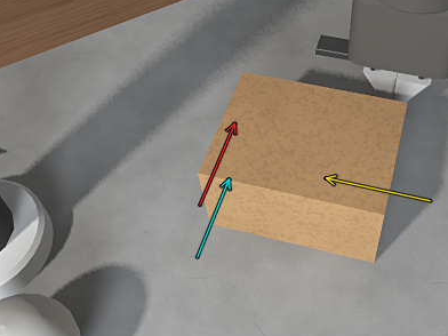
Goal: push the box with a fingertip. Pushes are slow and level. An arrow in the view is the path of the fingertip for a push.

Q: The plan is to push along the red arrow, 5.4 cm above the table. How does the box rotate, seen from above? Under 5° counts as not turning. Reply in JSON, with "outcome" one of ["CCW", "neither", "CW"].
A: {"outcome": "CW"}
